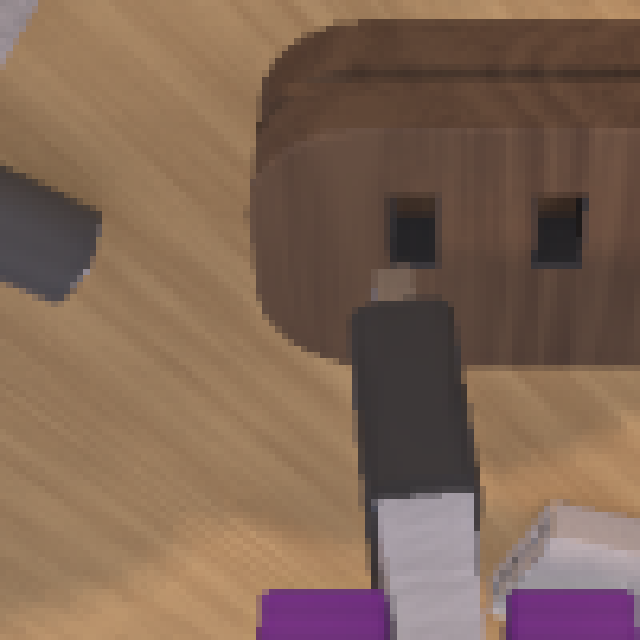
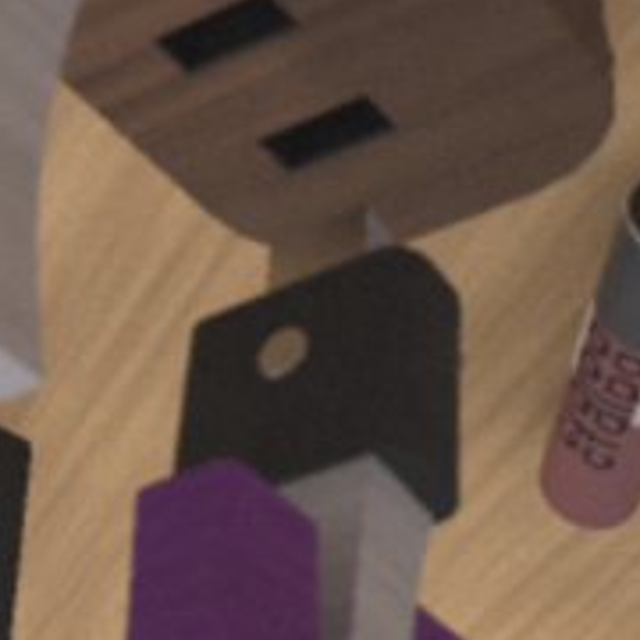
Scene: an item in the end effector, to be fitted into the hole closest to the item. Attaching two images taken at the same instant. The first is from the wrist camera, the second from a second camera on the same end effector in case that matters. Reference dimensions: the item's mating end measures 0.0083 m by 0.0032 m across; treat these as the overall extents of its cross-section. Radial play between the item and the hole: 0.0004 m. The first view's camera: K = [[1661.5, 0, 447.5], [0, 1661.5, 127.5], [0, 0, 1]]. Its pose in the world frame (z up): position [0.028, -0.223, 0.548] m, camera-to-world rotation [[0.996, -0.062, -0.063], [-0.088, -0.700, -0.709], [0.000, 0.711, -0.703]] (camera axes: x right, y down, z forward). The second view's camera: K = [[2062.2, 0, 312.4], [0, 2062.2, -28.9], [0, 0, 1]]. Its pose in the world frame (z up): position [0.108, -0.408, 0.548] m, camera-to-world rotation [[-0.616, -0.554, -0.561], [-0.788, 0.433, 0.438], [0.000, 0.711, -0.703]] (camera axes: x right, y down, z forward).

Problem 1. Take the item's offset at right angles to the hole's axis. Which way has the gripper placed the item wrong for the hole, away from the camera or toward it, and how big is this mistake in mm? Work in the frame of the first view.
Toward the camera, 1 mm.

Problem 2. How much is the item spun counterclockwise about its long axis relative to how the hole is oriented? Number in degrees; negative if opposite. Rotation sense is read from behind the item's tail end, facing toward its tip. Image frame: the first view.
0

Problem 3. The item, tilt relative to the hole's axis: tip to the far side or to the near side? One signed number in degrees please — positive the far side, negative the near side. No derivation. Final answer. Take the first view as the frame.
0
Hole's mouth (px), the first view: (413, 232)
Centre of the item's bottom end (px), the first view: (393, 296)
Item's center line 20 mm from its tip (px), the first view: (418, 495)
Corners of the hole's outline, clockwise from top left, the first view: (390, 198), (435, 198), (436, 265), (392, 265)
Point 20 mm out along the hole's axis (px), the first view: (410, 416)
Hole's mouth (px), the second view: (326, 134)
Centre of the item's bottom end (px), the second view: (330, 236)
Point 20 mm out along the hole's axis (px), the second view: (328, 361)
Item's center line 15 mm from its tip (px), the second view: (318, 400)
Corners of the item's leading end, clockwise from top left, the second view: (273, 241), (365, 204), (388, 230), (296, 266)
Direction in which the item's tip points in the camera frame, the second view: [0.06, -0.63, 0.77]
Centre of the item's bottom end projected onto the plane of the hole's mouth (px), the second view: (329, 150)
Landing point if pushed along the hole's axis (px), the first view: (395, 226)
